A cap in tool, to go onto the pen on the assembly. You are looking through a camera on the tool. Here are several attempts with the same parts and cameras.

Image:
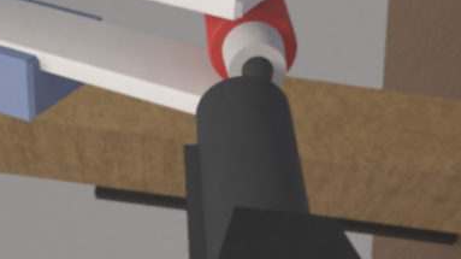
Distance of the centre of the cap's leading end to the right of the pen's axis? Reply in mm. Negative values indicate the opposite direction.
-4.0
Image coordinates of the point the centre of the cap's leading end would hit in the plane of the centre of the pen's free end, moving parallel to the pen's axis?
(238, 84)
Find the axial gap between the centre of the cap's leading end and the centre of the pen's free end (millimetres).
11.1 mm

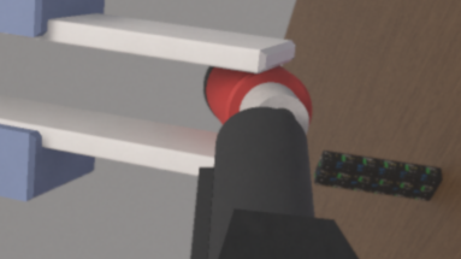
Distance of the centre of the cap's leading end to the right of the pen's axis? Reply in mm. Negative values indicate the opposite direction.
-5.7
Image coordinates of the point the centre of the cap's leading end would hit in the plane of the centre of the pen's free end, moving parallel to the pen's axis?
(257, 142)
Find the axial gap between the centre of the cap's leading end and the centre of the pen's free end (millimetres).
3.4 mm

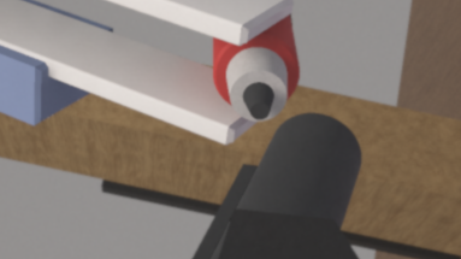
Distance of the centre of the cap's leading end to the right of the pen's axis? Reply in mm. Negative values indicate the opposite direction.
9.1
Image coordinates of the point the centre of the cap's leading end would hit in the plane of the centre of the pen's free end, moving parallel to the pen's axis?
(309, 118)
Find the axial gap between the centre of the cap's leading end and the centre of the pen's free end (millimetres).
13.0 mm

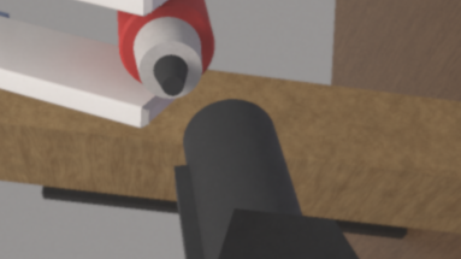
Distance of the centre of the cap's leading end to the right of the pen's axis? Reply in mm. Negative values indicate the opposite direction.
7.8
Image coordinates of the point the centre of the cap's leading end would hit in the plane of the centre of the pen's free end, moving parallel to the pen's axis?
(229, 137)
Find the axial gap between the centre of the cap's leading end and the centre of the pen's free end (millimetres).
0.5 mm

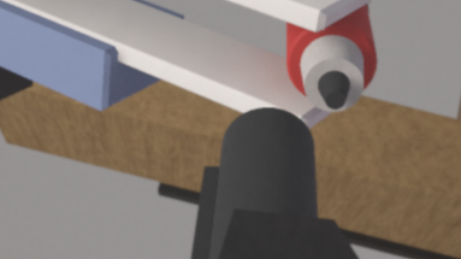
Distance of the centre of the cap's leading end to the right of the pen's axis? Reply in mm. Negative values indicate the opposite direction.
-12.3
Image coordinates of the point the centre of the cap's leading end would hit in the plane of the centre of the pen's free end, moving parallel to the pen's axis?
(268, 128)
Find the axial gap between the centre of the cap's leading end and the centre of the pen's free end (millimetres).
7.1 mm

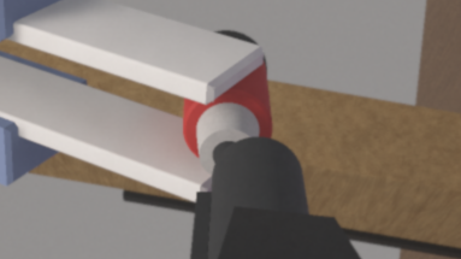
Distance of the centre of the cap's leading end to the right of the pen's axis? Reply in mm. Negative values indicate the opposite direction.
5.1
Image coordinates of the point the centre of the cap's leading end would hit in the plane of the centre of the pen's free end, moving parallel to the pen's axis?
(257, 174)
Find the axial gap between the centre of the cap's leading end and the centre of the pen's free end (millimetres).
1.4 mm

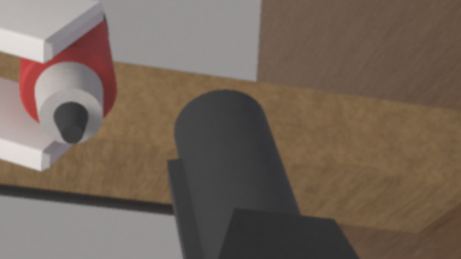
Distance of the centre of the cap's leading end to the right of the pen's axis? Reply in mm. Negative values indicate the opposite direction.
25.0
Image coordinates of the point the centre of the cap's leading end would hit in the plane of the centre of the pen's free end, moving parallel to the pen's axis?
(219, 126)
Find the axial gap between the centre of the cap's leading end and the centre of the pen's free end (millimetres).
0.7 mm

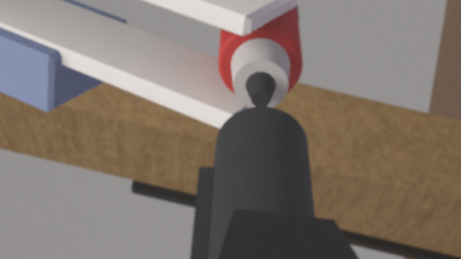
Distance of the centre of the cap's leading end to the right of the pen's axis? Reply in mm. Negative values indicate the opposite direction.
0.0
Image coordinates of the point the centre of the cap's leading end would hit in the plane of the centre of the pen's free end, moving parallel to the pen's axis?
(260, 99)
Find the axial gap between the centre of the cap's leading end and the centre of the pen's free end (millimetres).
18.2 mm
